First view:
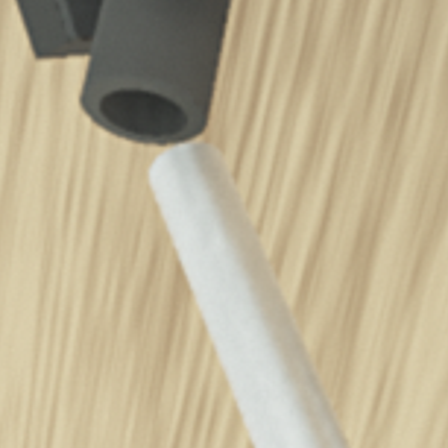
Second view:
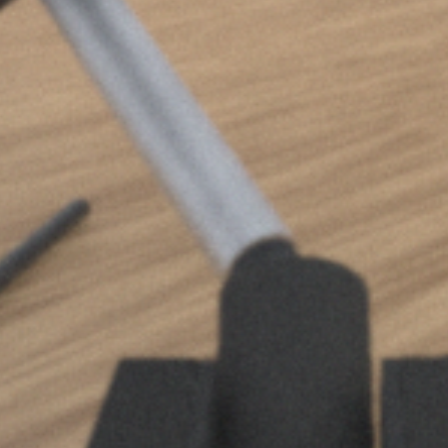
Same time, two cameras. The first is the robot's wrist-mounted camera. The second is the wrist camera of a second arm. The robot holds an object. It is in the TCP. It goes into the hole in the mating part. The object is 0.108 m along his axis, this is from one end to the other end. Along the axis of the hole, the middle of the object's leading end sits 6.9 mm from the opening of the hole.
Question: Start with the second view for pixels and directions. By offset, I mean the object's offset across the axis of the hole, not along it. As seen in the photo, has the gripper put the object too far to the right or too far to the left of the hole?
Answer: It has put it too far to the left.
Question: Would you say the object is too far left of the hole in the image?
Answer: Yes
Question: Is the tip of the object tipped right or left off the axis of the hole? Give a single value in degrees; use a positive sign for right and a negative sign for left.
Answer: 26
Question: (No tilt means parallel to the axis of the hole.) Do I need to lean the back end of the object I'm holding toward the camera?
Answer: Yes.
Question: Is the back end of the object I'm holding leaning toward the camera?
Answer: No.
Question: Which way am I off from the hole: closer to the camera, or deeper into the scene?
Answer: Deeper into the scene.
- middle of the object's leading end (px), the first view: (186, 169)
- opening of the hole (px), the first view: (143, 113)
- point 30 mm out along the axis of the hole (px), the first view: (97, 319)
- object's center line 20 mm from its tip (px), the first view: (234, 283)
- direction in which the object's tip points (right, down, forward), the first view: [-0.44, -0.72, 0.53]
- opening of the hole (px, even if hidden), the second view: (294, 293)
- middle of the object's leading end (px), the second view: (262, 267)
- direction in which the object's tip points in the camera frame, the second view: [0.50, 0.52, -0.69]
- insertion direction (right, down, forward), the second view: [0.06, 0.75, -0.65]
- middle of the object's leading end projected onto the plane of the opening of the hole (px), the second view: (262, 321)
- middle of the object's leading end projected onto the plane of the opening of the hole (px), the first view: (195, 125)
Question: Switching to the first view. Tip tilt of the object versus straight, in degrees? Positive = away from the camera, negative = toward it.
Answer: +17°
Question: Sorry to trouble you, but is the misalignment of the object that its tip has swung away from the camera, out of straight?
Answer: Yes
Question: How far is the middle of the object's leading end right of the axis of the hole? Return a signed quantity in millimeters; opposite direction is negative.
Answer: 6.8
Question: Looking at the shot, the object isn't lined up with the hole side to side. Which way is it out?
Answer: Right
